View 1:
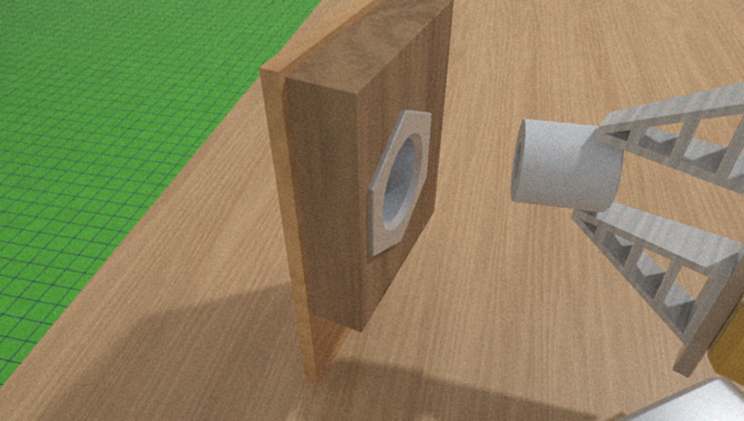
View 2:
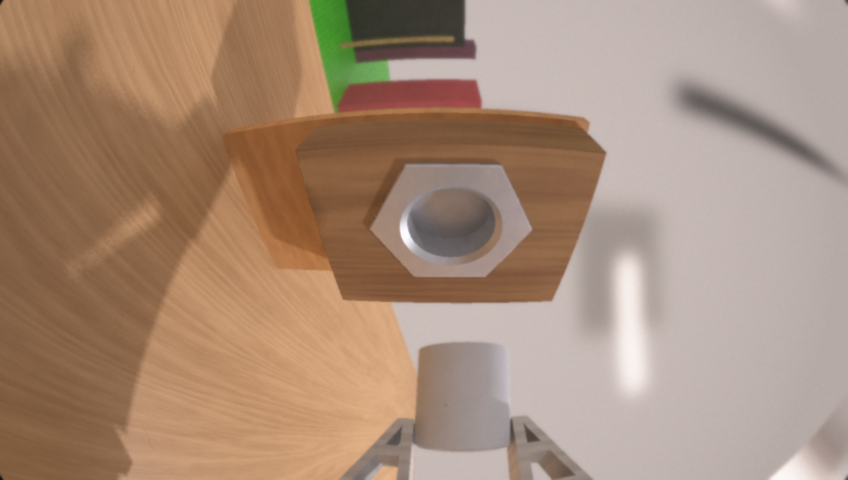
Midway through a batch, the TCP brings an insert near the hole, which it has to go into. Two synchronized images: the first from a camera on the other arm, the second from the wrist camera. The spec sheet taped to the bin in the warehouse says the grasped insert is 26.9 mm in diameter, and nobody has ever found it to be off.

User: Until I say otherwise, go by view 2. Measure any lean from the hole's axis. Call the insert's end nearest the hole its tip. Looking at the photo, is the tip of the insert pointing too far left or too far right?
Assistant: It's pointing too far right.
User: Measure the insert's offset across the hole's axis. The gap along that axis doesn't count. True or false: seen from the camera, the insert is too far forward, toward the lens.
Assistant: False
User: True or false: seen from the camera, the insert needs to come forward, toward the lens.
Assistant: True
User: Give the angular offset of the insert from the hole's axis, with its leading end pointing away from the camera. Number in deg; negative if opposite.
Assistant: -15
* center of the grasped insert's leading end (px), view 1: [517, 160]
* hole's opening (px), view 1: [403, 182]
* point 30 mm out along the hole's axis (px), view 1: [495, 208]
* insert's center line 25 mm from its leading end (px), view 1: [597, 169]
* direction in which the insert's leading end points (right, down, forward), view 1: [-0.98, -0.12, 0.13]
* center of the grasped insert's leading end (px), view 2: [463, 352]
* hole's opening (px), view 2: [451, 229]
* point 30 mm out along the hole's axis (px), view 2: [454, 309]
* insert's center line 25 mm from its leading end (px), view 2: [462, 434]
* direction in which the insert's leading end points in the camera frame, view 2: [0.04, -0.84, 0.54]
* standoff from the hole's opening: 30.7 mm
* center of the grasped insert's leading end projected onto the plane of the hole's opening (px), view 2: [460, 276]
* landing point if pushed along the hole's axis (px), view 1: [429, 138]
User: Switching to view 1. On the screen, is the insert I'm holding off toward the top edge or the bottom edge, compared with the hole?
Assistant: top
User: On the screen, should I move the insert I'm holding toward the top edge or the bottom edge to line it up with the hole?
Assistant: bottom
